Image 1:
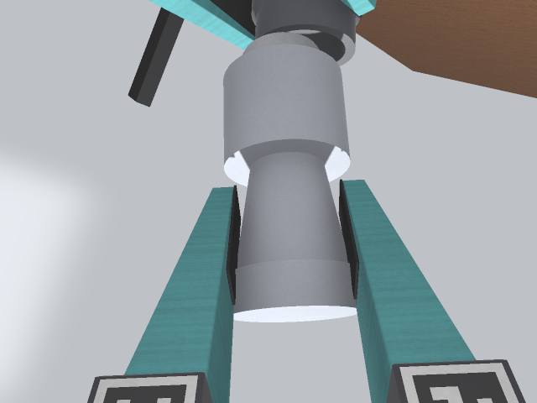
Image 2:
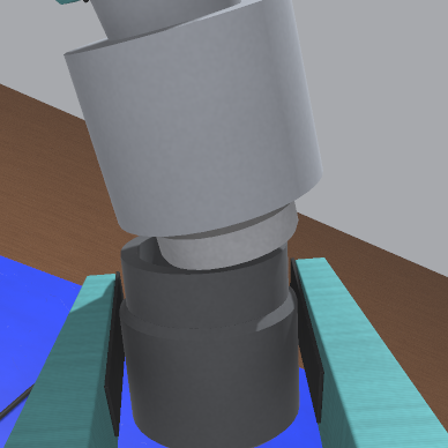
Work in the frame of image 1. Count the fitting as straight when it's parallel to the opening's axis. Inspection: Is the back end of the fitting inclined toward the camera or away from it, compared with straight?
The back end is inclined 10° toward the camera.
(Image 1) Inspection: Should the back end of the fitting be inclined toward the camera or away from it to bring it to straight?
The back end should be inclined 10° away from the camera.
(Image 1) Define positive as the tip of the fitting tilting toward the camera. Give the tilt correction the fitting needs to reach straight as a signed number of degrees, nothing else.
10
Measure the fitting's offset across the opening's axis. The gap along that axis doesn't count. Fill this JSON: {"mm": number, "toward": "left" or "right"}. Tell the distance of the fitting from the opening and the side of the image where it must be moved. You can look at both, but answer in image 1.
{"mm": 7.1, "toward": "right"}
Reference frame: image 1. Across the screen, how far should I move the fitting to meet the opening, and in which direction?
7.1 mm to the right
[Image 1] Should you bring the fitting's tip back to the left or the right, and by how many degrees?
The right, 5°
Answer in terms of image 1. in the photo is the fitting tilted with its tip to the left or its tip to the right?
left
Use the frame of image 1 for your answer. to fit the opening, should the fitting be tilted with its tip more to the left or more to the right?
right
